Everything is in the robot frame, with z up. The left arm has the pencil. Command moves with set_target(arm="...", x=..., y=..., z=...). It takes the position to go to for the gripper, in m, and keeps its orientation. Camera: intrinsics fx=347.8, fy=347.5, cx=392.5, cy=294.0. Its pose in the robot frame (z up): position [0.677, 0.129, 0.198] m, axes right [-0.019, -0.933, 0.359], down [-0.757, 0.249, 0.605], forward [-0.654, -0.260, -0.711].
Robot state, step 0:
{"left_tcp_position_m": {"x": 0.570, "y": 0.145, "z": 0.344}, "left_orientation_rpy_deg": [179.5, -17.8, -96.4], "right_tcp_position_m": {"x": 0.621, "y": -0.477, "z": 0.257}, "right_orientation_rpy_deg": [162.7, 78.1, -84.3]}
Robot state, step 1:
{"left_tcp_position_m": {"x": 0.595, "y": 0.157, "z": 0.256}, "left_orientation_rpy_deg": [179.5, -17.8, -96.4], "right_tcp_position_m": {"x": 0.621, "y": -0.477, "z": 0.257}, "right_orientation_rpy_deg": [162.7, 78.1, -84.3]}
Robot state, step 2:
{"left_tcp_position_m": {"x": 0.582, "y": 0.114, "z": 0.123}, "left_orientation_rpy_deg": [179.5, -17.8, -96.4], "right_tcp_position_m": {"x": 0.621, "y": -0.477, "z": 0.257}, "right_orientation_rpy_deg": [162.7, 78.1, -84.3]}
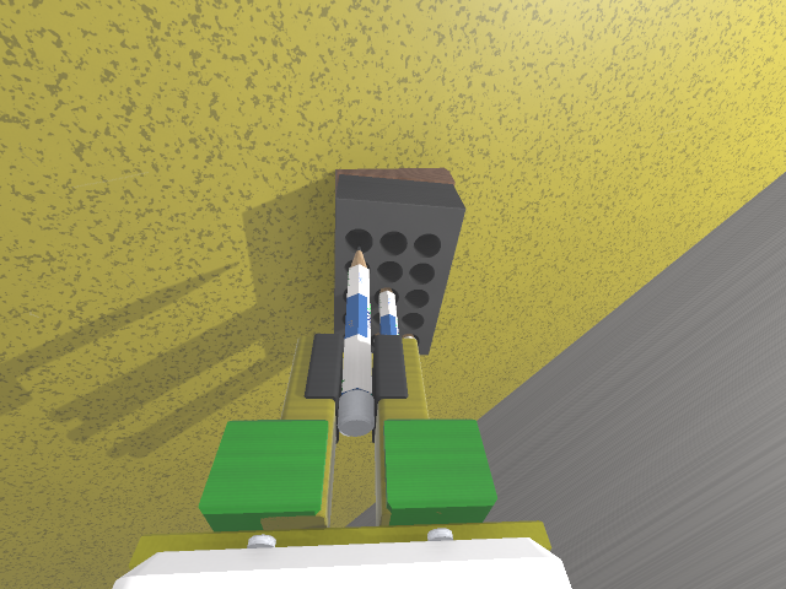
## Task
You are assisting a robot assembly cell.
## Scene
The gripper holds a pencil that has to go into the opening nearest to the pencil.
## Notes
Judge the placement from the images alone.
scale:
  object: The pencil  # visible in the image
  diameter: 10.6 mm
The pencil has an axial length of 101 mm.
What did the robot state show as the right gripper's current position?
{"x": 0.621, "y": -0.477, "z": 0.257}
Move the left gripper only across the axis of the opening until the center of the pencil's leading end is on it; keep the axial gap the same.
set_target(arm="left", x=0.580, y=0.114, z=0.123)
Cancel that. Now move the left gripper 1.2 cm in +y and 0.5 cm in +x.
set_target(arm="left", x=0.587, y=0.126, z=0.123)
